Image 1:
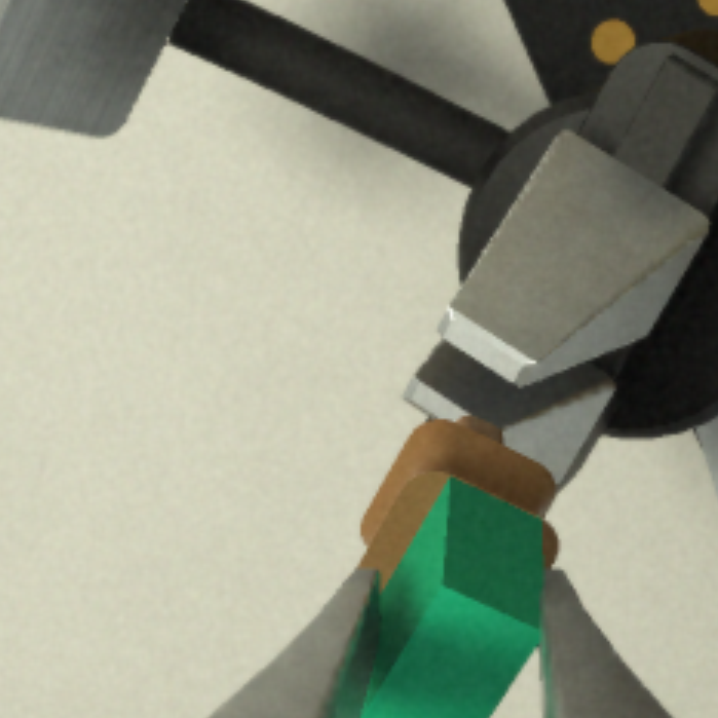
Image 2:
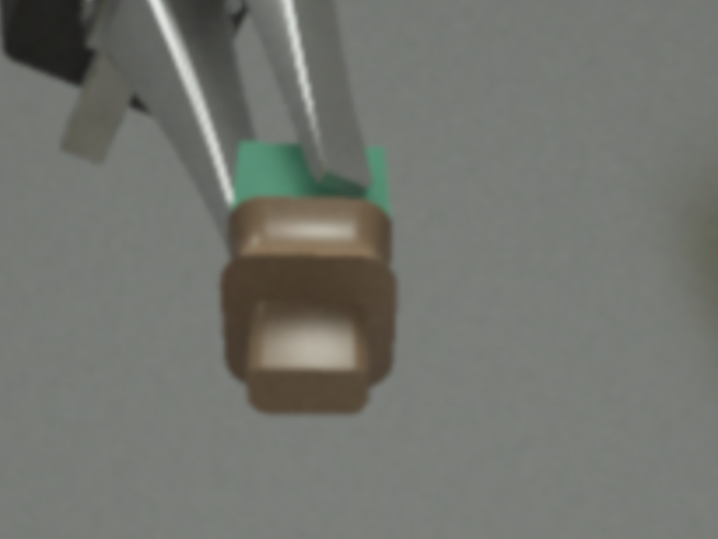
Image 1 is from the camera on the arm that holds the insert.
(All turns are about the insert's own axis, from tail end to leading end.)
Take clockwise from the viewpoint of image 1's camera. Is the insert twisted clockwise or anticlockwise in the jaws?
clockwise

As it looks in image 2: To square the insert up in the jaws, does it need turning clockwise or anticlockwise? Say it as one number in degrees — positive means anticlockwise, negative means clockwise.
-28

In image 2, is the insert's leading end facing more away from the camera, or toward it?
toward

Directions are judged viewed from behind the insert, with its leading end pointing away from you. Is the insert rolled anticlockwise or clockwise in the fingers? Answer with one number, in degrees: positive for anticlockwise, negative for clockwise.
-28
